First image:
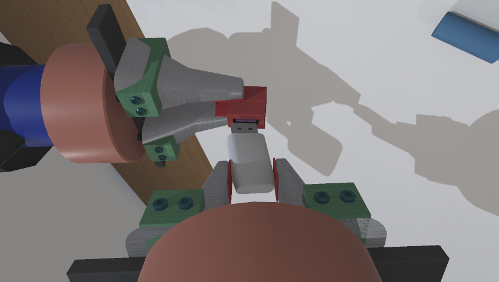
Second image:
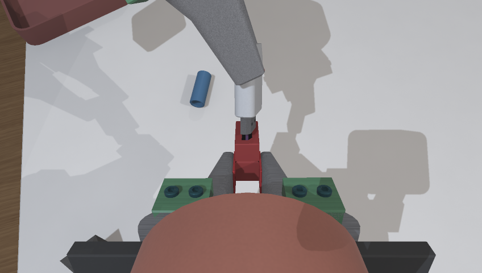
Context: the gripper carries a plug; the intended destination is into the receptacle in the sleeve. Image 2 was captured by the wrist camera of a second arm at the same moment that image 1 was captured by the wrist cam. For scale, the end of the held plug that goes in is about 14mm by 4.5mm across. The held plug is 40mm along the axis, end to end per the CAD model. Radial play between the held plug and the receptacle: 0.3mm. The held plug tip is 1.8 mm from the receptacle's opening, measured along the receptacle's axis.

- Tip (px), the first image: (242, 125)
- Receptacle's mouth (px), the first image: (245, 121)
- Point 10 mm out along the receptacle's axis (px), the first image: (244, 136)
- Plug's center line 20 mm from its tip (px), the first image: (248, 154)
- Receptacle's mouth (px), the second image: (246, 131)
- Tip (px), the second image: (248, 130)
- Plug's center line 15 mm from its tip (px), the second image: (248, 100)
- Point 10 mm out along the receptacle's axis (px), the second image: (246, 114)
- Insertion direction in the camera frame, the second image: [0.02, 0.83, 0.55]
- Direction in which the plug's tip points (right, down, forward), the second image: [0.01, 0.94, 0.33]
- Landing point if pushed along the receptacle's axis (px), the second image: (248, 133)
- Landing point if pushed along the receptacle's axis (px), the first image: (243, 123)

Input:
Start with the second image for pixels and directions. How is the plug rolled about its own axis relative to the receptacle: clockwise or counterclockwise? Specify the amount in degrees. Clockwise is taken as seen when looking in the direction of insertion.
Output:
15° clockwise

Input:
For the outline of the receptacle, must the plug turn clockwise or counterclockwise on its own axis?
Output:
Counterclockwise

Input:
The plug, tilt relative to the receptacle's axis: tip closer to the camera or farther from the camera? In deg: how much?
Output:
14° closer

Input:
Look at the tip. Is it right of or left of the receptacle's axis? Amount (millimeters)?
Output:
1.0 mm right

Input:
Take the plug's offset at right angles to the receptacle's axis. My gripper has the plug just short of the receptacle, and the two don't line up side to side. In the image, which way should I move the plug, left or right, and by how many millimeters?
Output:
Left, 1.0 mm

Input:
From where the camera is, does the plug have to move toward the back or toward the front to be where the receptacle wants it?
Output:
back

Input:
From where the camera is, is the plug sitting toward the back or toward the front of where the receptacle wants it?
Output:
front
